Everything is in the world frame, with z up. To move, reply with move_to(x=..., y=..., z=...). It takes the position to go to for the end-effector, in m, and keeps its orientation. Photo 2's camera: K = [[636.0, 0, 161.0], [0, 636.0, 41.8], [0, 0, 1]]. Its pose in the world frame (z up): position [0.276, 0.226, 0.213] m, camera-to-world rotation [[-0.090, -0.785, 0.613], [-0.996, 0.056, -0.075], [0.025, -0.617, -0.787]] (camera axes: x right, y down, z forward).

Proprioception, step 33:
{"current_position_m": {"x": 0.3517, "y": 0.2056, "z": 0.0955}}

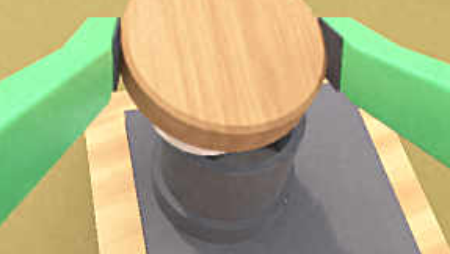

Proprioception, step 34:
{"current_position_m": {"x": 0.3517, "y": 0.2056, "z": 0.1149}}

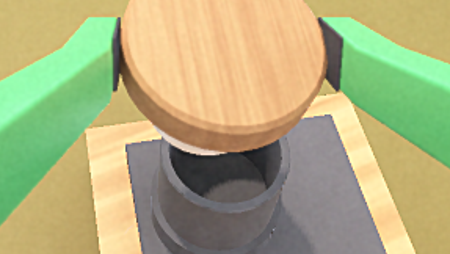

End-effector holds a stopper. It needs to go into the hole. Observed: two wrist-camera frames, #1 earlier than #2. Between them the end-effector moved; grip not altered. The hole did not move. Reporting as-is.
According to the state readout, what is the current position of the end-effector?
{"x": 0.3517, "y": 0.2056, "z": 0.1149}
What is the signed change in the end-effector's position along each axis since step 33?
{"x": 0.0000, "y": 0.0000, "z": 0.0194}
